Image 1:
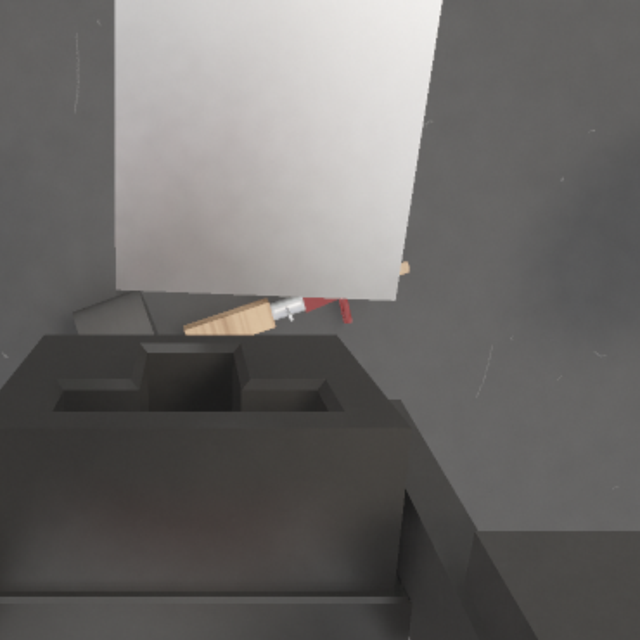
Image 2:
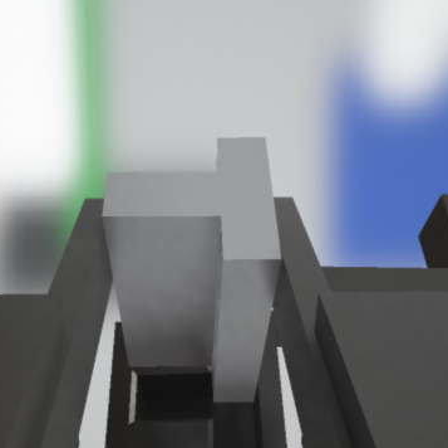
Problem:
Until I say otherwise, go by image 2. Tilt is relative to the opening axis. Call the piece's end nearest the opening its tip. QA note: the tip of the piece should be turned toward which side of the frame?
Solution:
Right

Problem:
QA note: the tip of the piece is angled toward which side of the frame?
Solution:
Left

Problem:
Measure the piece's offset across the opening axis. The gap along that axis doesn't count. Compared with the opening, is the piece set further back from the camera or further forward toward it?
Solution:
Further back

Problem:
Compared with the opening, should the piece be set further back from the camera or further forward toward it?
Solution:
Further forward
